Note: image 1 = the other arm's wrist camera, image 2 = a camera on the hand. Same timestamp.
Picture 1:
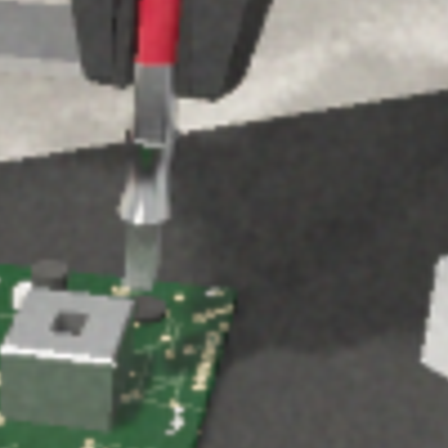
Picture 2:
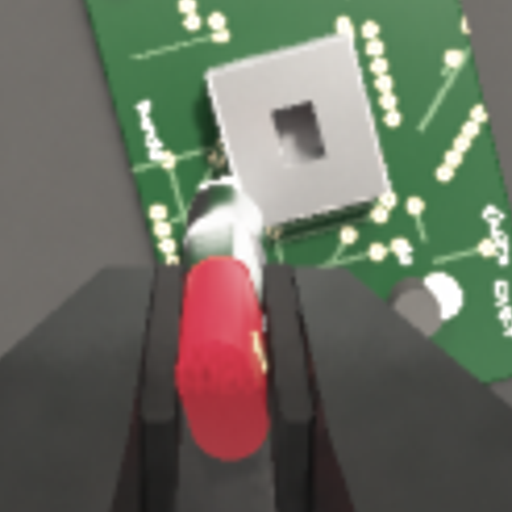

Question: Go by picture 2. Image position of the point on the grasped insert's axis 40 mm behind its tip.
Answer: (223, 347)
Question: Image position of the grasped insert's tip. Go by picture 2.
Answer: (226, 204)
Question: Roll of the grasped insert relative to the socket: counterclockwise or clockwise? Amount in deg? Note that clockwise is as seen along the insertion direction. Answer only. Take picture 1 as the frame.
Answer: counterclockwise, 1°
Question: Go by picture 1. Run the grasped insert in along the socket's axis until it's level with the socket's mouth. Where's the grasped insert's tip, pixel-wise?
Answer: (138, 313)
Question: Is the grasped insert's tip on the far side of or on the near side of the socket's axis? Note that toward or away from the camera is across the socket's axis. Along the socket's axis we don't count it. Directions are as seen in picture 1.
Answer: far side
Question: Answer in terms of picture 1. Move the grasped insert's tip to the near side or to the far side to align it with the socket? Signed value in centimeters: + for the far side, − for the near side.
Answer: -0.30
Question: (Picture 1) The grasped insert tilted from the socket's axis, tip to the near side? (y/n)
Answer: yes
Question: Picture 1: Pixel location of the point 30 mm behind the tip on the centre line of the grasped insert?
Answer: (158, 68)
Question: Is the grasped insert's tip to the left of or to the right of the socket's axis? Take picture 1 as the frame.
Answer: right
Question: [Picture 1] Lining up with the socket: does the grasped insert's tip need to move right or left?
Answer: left
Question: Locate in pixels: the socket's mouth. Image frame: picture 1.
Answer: (69, 322)
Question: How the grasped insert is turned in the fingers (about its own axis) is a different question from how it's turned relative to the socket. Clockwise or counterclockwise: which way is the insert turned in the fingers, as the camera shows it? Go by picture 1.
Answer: counterclockwise
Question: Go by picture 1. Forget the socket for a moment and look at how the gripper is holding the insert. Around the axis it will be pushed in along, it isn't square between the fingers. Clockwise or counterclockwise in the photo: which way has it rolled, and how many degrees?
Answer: counterclockwise, 17 degrees
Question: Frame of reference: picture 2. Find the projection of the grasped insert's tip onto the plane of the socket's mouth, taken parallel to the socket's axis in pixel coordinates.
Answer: (228, 197)
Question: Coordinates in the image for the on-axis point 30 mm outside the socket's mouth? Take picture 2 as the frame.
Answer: (305, 169)
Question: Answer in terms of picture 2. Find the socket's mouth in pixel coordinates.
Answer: (298, 134)
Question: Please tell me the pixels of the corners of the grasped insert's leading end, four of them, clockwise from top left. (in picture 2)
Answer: (201, 184), (237, 173), (252, 223), (216, 234)
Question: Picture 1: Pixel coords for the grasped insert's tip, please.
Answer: (140, 282)
